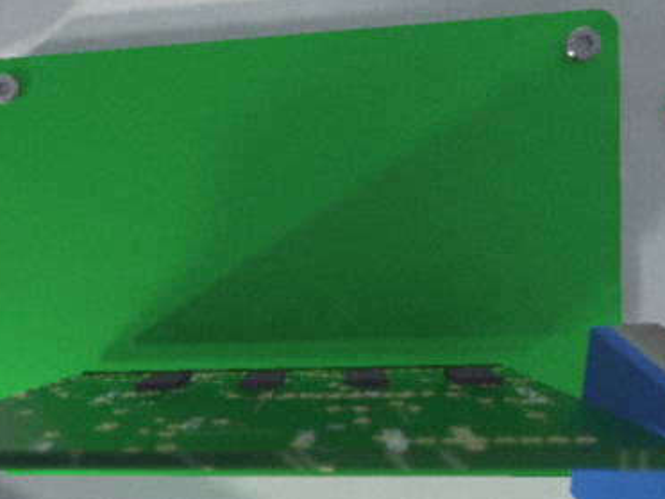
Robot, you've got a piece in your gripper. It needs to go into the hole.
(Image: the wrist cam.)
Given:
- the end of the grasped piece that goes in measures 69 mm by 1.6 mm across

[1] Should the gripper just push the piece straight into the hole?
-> Yes. It's lined up and straight, so guide it straight in.
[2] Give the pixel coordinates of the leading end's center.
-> (281, 376)
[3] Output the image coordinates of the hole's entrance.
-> (283, 373)
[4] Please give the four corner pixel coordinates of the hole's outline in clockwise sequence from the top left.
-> (86, 371), (496, 363), (497, 376), (87, 383)
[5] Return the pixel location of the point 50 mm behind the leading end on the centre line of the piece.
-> (249, 427)
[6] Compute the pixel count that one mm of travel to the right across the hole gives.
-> 6.1
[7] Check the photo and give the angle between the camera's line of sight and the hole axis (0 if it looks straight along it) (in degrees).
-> 6°
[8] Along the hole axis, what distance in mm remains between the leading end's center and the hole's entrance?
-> Hard to tell from nearly end-on: roughly 0 to 8 mm. A side view would help.
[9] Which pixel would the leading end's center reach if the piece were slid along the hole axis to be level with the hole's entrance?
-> (283, 373)
